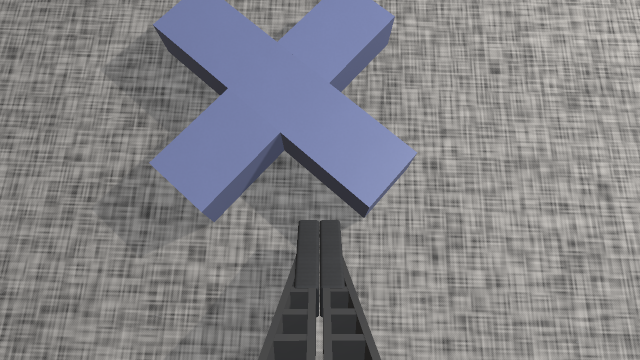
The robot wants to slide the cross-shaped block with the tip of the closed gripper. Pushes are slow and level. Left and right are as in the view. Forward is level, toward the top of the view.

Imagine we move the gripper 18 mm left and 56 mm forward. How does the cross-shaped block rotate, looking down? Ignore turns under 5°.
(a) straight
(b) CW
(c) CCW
a

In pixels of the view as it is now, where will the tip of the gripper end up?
[275, 95]

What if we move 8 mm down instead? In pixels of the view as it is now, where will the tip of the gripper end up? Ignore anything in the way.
[319, 237]

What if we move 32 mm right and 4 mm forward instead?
[405, 222]
